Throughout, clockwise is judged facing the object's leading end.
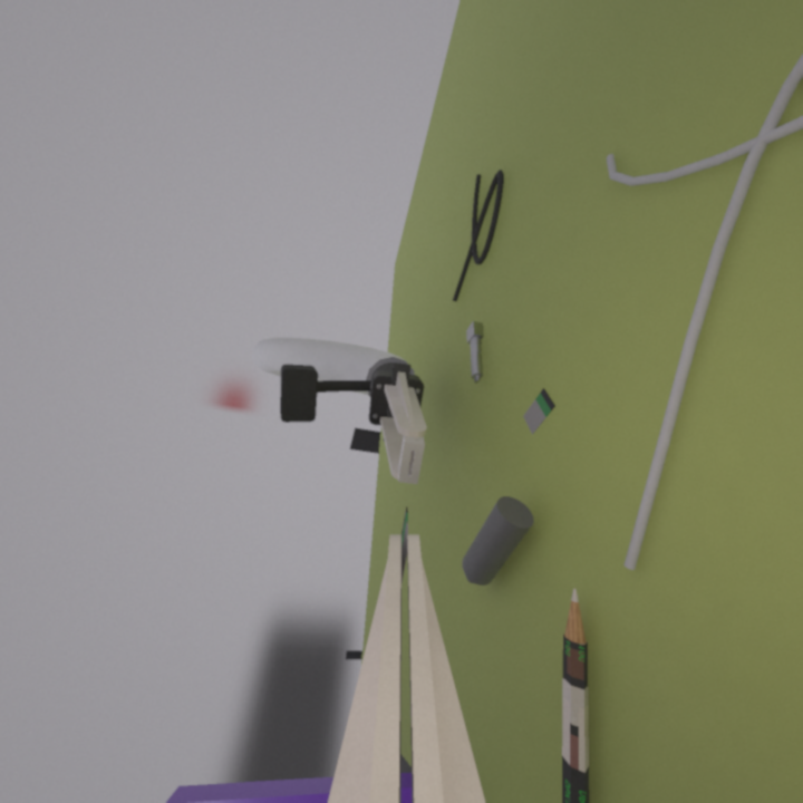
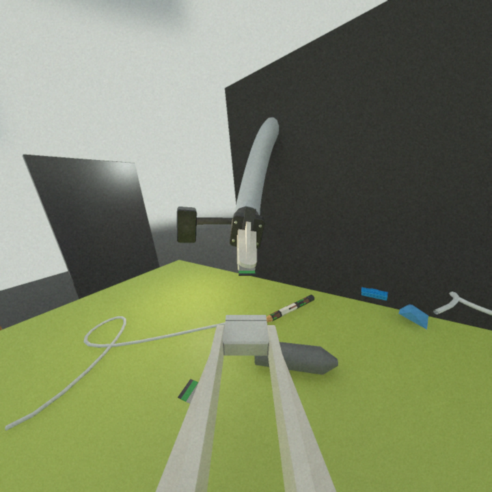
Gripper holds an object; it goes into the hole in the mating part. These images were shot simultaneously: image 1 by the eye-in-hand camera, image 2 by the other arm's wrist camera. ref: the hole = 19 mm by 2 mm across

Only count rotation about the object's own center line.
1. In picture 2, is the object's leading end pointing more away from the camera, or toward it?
toward

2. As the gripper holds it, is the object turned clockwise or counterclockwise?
counterclockwise
